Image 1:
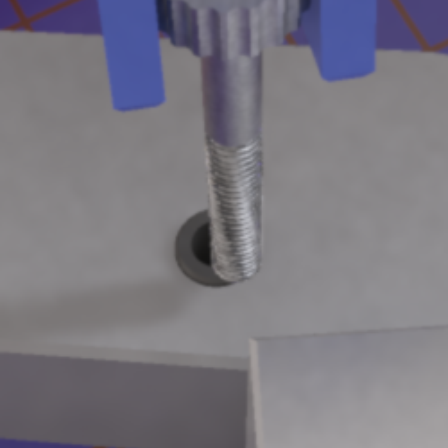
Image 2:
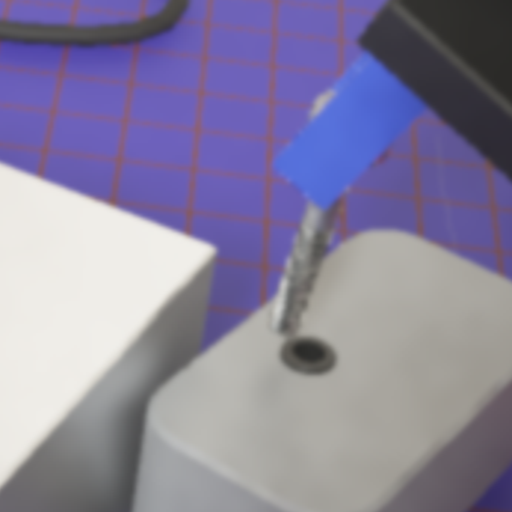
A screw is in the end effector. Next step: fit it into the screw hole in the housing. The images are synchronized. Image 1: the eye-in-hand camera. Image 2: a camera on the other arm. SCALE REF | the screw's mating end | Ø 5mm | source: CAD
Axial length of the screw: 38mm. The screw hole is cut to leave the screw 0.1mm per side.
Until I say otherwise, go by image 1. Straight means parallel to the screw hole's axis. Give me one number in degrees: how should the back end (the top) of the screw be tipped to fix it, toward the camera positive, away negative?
+6°
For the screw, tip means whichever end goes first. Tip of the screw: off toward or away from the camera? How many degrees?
Toward, 6°
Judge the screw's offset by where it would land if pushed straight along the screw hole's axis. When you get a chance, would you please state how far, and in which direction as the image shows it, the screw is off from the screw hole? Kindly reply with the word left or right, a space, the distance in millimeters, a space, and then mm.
right 2.0 mm
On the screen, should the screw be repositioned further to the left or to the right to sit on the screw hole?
It should be repositioned further to the left.
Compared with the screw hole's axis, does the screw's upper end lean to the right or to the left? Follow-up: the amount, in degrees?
1 degree left
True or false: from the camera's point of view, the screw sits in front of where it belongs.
True
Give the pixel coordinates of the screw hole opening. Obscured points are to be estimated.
(216, 243)
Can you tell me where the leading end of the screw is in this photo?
(237, 262)
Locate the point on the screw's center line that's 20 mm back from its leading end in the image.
(233, 124)
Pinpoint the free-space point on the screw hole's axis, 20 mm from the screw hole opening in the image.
(214, 128)
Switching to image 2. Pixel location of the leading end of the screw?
(282, 327)
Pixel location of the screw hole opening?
(309, 351)
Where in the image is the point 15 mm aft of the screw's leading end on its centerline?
(309, 249)
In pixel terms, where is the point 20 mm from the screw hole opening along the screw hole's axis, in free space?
(332, 243)
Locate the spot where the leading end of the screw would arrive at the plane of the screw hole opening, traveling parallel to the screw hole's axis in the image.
(278, 347)
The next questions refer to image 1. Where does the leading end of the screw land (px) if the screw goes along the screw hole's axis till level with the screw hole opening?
(236, 280)
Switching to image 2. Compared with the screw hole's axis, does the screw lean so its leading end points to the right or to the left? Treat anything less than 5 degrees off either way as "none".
left
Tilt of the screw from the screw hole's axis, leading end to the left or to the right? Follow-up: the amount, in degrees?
6 degrees left
